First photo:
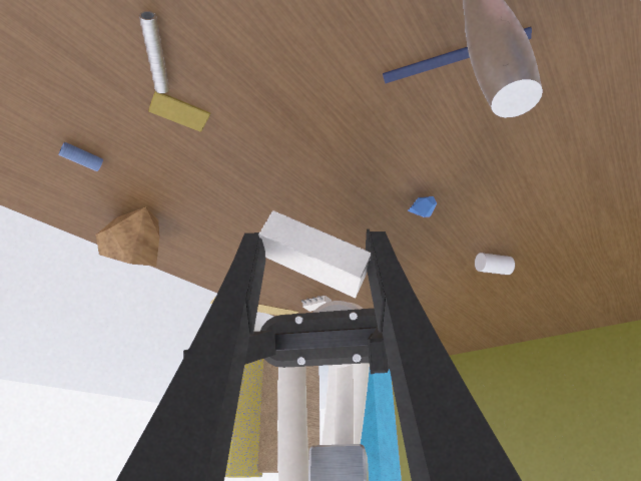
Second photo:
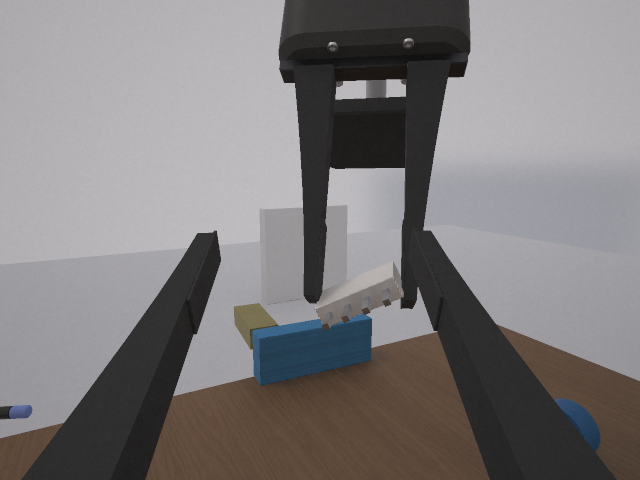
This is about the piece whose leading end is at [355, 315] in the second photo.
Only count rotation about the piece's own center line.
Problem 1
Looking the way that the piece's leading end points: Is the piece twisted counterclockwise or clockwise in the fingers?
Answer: clockwise
